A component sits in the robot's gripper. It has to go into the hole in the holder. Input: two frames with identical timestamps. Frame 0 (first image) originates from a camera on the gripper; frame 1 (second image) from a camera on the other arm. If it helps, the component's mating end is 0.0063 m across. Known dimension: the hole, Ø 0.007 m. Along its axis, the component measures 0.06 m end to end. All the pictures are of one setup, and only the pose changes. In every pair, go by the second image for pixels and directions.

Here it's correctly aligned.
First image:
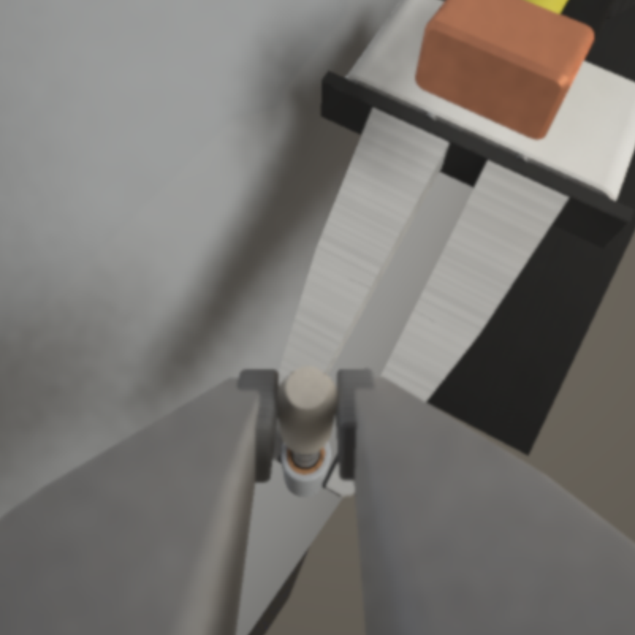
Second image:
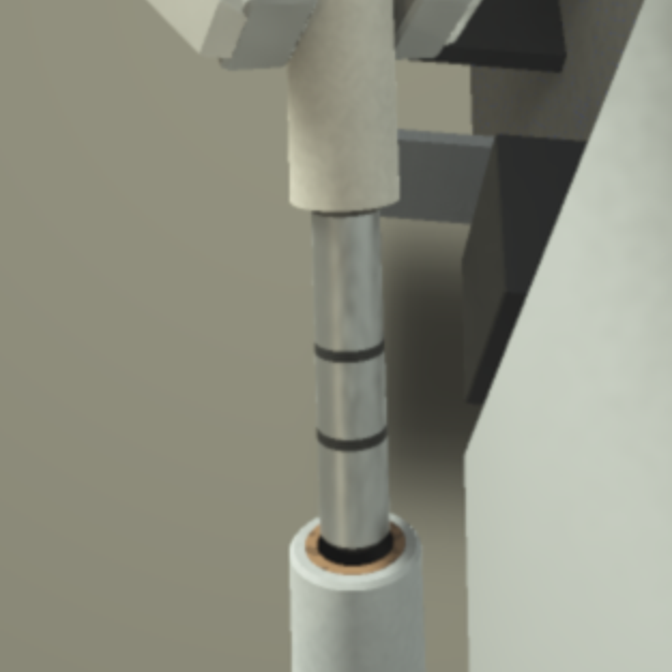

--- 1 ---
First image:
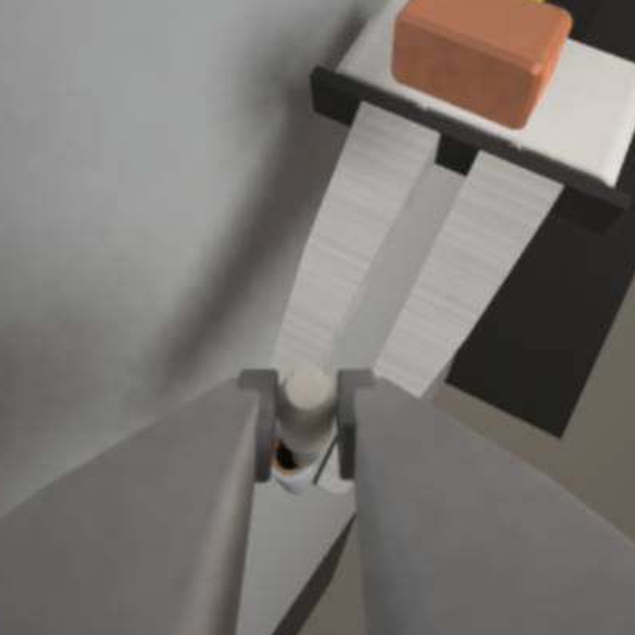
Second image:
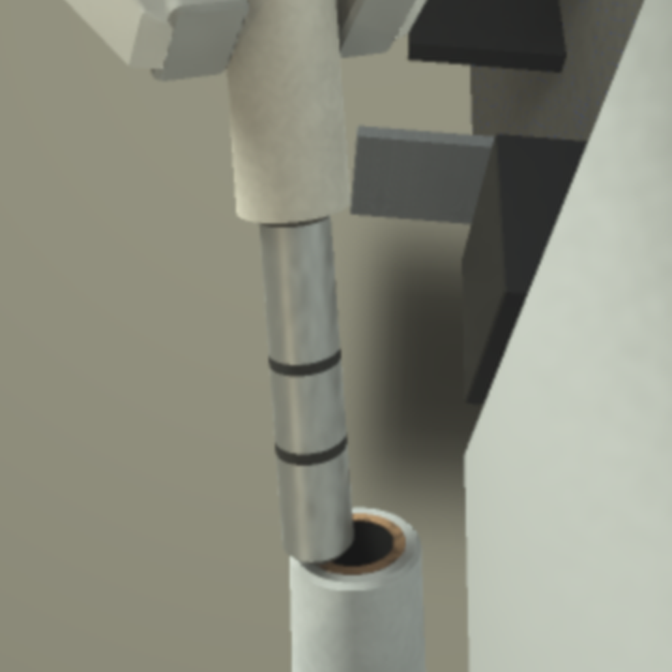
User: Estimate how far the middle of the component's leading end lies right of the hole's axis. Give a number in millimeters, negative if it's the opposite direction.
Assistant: -3

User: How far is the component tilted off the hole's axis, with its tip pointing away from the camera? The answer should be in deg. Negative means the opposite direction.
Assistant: 3

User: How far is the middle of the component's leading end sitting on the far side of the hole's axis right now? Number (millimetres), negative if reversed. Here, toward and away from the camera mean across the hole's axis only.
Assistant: -2
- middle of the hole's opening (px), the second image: [355, 542]
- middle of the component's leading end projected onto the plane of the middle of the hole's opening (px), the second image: [319, 556]
